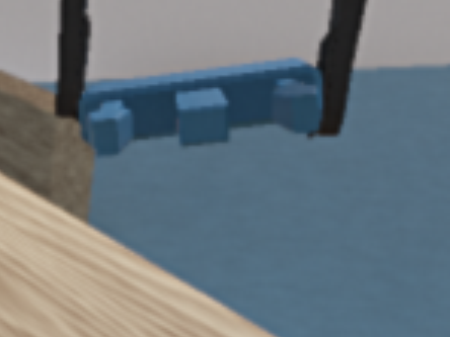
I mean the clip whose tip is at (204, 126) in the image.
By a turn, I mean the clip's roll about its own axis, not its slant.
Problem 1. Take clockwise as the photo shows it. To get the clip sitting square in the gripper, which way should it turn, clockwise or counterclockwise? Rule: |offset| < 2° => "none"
Clockwise

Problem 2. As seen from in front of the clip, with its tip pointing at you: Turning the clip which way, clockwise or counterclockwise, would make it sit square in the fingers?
Clockwise

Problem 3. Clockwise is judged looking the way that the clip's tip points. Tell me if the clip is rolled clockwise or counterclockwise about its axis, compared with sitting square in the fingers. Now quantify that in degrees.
Clockwise, 11.0°
